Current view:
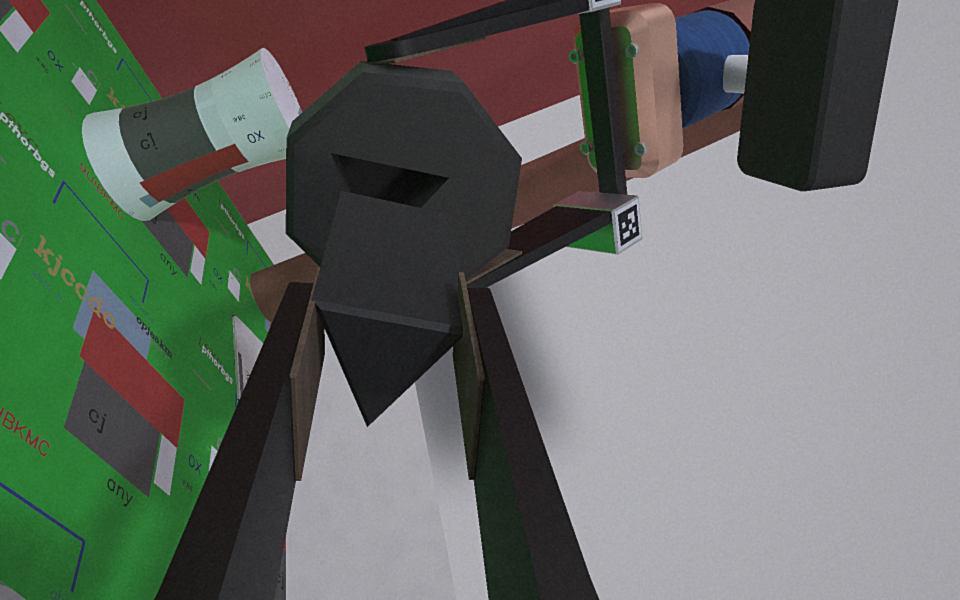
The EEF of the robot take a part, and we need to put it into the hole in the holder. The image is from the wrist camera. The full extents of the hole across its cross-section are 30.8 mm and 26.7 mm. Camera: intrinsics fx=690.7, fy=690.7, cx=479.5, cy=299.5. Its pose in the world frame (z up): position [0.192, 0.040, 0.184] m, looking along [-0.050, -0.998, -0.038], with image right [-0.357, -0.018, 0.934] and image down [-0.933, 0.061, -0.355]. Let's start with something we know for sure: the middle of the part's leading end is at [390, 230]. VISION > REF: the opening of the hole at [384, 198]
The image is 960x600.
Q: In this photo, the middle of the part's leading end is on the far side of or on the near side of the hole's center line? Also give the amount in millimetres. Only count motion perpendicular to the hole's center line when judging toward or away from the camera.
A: far side, 0.5 mm
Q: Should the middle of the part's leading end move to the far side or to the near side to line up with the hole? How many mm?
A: near side, 0.5 mm
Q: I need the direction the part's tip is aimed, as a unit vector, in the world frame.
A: [0.40, -0.92, 0.03]
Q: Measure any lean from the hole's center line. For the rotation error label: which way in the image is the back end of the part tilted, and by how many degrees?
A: Left, 4°
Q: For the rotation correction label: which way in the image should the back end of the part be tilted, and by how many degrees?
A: Right, 4°
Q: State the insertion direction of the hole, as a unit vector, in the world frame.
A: [0.42, -0.90, -0.04]
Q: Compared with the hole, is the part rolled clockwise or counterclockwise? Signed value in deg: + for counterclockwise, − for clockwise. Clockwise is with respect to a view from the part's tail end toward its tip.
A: 0
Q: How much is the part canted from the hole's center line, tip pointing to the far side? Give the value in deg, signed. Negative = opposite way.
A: 1
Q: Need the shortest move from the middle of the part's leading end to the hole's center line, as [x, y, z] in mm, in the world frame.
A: [0.5, 0.2, 0.0]
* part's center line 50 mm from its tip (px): [385, 334]
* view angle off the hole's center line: 18°
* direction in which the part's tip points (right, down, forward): [-0.10, -0.44, 0.89]
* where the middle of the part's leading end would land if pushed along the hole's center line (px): [385, 200]
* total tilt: 4°
